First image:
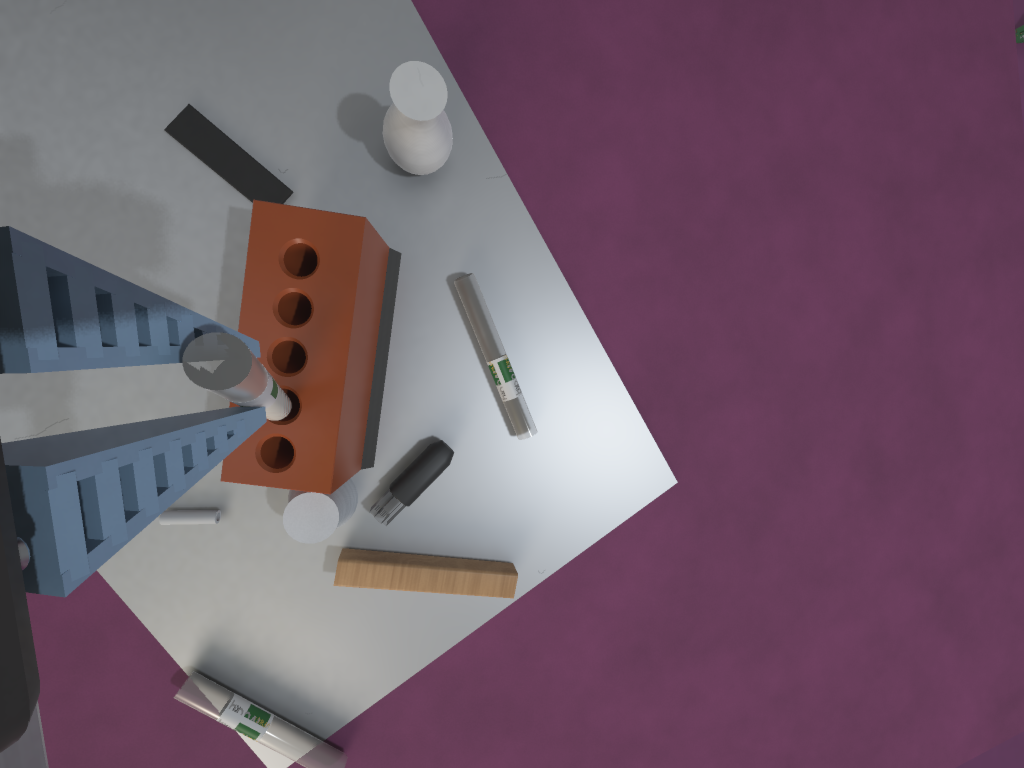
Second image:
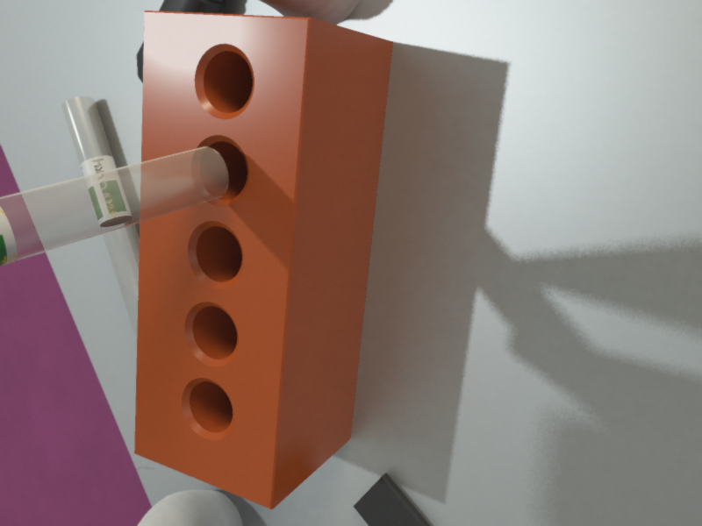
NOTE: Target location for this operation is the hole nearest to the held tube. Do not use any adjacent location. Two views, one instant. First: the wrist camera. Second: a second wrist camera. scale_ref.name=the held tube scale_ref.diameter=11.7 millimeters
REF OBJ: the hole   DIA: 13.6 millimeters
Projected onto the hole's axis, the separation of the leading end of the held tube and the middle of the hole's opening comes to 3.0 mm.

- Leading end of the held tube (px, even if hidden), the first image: [275, 406]
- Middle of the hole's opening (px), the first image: [281, 405]
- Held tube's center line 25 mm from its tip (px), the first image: [266, 399]
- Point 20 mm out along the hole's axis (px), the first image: [255, 410]
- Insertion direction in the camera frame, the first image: [-0.05, -0.04, 1.00]
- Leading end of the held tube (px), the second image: [214, 171]
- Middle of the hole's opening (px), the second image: [219, 171]
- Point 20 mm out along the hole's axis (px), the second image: [159, 176]
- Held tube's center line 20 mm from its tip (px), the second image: [134, 194]
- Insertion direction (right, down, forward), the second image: [0.45, -0.17, 0.87]
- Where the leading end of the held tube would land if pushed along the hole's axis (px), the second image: [222, 170]
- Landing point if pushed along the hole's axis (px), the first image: [279, 405]

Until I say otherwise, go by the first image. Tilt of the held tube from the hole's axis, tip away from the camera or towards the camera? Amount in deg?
21° away

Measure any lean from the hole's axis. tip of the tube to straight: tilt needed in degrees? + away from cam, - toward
-21°

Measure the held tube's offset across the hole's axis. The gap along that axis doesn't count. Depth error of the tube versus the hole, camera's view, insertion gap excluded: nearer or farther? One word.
farther

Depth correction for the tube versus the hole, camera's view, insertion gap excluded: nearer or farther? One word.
nearer

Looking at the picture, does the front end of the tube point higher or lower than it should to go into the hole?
lower

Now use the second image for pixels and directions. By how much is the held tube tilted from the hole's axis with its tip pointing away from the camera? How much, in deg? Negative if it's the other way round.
-20

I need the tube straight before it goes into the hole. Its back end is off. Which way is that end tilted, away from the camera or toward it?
Away from the camera.

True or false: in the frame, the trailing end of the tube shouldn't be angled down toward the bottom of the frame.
True

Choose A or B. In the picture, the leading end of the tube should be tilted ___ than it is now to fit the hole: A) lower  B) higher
A
